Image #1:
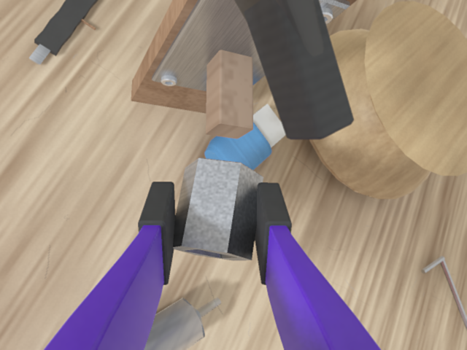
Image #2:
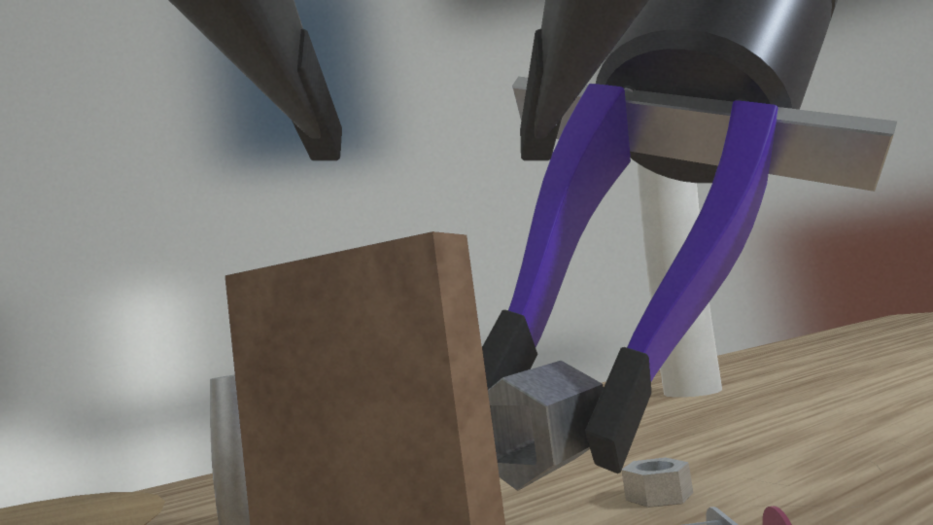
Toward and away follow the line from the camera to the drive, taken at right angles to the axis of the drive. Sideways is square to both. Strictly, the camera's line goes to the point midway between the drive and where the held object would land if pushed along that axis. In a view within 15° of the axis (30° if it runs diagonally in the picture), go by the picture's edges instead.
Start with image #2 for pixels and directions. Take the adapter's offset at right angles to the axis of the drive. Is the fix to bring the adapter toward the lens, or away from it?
Away from the lens, 5.1 mm.
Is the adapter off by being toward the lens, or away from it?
Toward the lens, 5.1 mm.
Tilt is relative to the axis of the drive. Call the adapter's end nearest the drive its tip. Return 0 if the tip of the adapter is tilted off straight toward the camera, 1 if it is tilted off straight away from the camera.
1
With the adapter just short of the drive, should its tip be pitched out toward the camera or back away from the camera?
Out toward the camera
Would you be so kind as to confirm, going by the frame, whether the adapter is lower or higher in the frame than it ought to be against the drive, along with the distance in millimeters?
Higher, 2.4 mm
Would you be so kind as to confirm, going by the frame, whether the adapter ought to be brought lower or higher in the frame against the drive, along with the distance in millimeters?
Lower, 2.4 mm
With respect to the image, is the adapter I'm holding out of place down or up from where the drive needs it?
up
